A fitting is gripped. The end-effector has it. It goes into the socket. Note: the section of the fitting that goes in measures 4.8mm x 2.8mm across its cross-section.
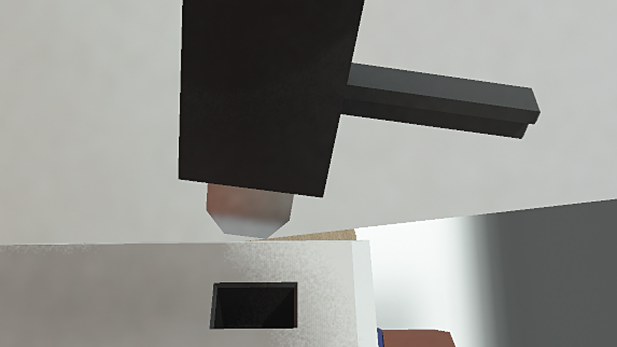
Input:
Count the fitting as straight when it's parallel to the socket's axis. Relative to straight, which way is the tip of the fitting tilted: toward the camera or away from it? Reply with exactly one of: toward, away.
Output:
toward

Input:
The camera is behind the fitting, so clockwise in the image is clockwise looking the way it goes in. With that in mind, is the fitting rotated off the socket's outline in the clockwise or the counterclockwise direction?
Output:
It's rotated off in the clockwise direction.

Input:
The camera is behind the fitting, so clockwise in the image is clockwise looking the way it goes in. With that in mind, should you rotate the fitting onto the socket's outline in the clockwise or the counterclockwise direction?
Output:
Rotate it in the counterclockwise direction.

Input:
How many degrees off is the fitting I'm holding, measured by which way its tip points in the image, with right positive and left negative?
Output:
-9°
